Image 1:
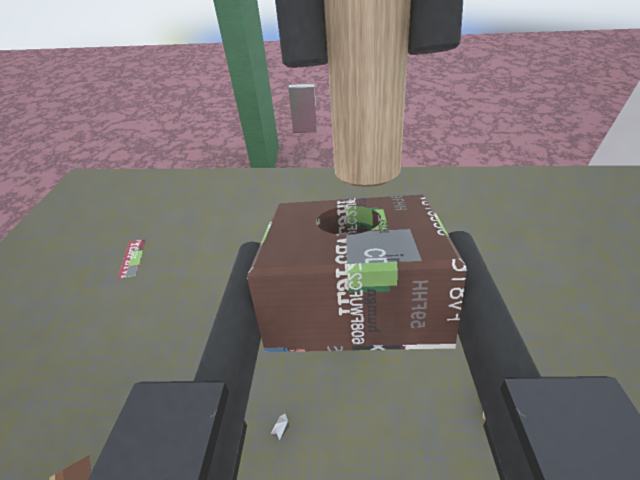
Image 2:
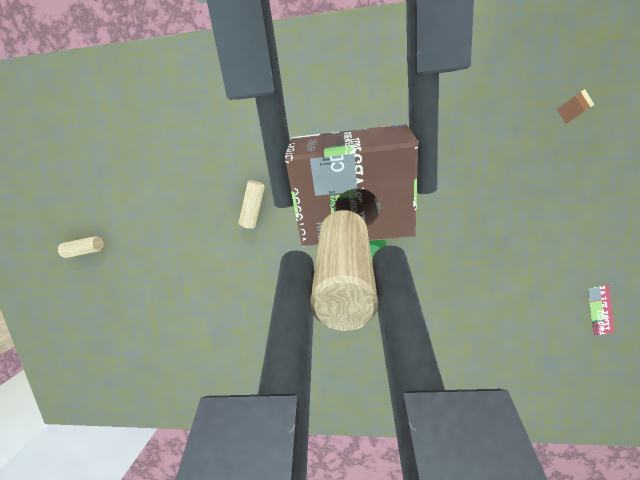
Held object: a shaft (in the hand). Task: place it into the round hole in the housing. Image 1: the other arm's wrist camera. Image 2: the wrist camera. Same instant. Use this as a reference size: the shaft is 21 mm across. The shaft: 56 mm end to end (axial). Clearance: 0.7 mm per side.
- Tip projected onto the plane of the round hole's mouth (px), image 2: (343, 214)
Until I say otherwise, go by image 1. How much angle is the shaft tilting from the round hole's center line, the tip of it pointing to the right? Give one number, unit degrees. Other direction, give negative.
-1
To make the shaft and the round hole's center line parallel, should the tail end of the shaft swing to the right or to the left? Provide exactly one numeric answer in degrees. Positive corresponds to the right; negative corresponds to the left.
-1
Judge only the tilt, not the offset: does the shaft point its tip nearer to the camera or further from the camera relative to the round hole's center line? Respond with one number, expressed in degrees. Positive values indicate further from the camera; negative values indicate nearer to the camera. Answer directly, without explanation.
7
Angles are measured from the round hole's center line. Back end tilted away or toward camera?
toward
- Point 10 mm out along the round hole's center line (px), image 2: (357, 219)
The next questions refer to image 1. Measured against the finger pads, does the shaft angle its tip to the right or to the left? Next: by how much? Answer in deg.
2 degrees left
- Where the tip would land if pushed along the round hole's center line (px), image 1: (368, 215)
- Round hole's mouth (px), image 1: (348, 219)
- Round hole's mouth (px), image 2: (356, 209)
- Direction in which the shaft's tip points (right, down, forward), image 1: [0.08, 0.80, 0.59]
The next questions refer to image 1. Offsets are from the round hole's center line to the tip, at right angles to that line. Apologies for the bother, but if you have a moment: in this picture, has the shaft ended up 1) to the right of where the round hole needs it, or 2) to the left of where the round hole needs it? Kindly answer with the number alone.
1
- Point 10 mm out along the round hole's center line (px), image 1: (347, 191)
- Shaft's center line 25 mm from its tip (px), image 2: (343, 257)
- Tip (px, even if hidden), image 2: (343, 230)
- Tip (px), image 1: (367, 173)
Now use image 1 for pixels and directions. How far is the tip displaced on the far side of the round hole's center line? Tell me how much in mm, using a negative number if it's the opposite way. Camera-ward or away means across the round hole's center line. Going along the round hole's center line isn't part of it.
2.3
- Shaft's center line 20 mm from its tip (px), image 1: (367, 110)
